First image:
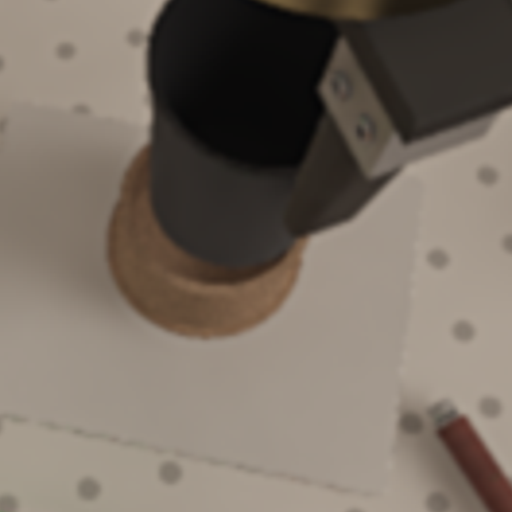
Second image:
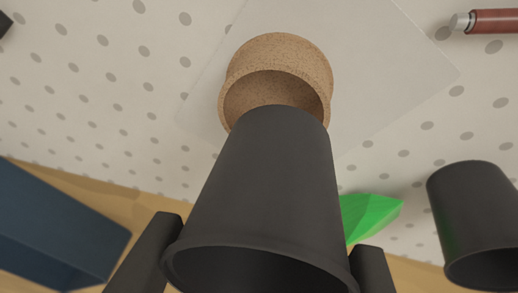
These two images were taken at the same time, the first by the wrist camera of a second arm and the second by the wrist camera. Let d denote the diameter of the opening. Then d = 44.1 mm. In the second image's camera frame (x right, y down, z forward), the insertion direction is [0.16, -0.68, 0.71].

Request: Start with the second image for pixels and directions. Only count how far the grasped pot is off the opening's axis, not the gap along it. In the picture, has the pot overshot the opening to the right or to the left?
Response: It has overshot to the right.
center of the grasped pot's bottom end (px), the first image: [230, 191]
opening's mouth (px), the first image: [216, 205]
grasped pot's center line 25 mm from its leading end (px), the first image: [248, 137]
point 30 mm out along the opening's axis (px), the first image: [234, 145]
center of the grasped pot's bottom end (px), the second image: [279, 146]
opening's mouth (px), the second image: [272, 116]
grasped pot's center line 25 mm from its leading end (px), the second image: [270, 198]
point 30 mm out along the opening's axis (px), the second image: [261, 166]
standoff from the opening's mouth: 17.0 mm
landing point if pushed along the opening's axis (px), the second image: [283, 119]
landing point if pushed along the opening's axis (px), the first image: [220, 223]
